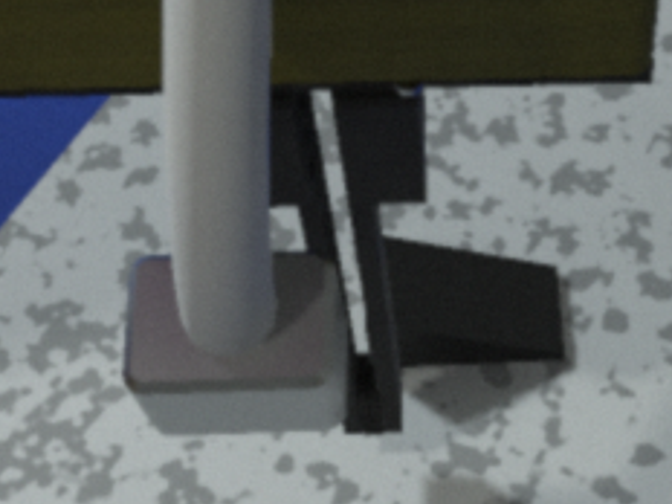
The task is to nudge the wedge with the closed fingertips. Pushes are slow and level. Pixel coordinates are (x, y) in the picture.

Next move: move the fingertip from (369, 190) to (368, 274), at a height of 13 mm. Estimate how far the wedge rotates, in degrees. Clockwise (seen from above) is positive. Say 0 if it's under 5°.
-20
